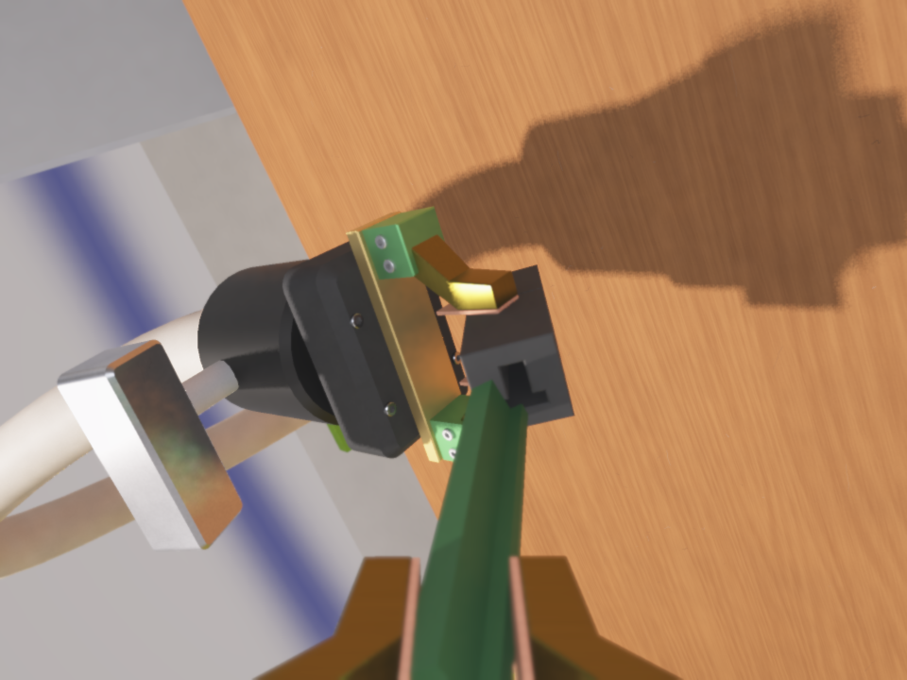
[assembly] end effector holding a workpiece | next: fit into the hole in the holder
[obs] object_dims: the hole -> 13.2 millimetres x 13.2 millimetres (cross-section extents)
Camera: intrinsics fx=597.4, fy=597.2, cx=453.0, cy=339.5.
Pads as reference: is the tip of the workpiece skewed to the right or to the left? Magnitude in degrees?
8° right
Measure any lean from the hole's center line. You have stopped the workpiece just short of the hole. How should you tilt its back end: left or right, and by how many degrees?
Right, 4°
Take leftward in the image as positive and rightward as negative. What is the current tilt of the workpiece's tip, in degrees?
-4°
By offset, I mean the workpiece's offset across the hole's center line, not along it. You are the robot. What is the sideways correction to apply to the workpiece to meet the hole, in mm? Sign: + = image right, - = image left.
+6.3 mm
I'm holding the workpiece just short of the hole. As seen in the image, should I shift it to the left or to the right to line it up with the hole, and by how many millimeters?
To the right, 6.3 mm
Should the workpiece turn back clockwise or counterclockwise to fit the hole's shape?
clockwise
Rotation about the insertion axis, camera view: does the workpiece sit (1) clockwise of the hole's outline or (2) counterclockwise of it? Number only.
2
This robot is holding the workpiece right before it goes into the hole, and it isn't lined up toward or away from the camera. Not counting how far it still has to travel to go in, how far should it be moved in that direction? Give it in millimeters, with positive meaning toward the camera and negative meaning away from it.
+3.4 mm
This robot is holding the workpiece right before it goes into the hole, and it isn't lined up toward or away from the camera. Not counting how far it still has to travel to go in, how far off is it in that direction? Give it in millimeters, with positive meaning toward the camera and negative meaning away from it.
-3.4 mm
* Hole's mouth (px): [518, 386]
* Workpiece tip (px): [494, 404]
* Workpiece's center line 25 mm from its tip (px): [485, 457]
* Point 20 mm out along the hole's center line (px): [520, 425]
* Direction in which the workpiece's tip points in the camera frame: [0.14, -0.37, 0.92]
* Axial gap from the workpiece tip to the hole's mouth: 3.0 mm
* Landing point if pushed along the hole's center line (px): [494, 398]
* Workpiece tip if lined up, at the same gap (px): [518, 391]
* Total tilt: 4°
